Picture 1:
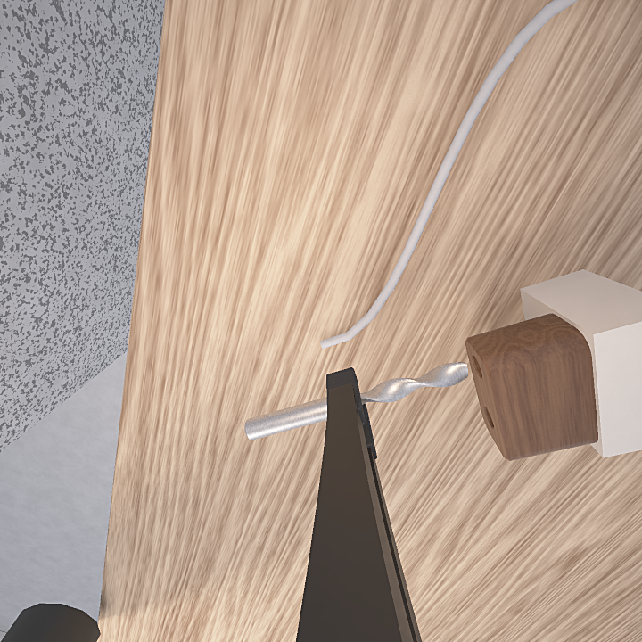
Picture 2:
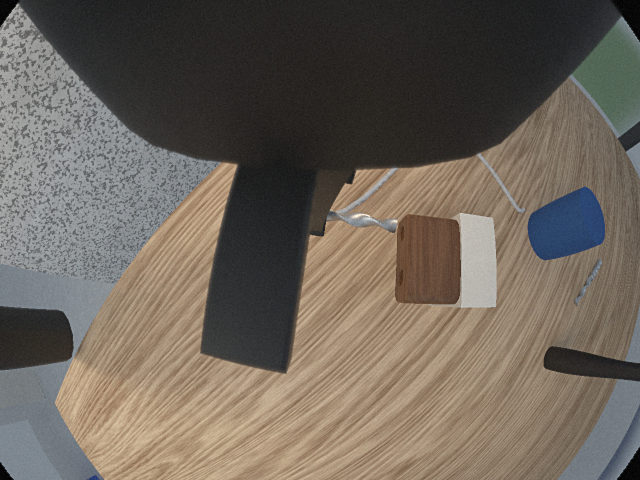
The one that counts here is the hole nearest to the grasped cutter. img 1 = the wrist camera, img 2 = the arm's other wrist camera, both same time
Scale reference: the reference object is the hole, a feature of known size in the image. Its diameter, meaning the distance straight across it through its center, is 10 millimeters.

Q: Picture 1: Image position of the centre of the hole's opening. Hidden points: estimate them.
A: [476, 366]
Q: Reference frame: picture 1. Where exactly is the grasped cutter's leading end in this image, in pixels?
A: [465, 370]
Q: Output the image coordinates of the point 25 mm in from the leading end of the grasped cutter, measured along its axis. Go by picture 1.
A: [408, 385]
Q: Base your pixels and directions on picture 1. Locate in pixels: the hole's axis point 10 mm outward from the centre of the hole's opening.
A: [453, 372]
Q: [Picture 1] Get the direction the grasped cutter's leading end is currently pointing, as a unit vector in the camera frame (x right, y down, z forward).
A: [0.95, -0.29, -0.11]
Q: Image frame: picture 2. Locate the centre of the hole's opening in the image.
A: [401, 233]
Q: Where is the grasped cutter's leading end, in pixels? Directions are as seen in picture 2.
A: [395, 226]
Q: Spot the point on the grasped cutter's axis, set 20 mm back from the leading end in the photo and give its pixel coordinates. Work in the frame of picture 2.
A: [366, 221]
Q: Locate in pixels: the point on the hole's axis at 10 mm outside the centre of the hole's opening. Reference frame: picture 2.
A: [387, 232]
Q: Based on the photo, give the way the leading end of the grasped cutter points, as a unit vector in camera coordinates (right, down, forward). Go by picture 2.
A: [0.99, 0.14, -0.02]
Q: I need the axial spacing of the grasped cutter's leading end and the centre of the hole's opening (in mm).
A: 5.7
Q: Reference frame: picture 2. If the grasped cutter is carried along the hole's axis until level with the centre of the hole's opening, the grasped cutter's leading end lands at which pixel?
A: [404, 226]
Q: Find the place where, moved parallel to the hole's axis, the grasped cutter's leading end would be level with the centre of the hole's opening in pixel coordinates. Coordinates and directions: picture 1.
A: [479, 366]
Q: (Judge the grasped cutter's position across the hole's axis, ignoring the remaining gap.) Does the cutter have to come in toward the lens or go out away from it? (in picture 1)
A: out
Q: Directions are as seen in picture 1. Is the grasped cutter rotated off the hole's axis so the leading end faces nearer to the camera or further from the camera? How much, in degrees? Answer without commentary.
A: 5° further
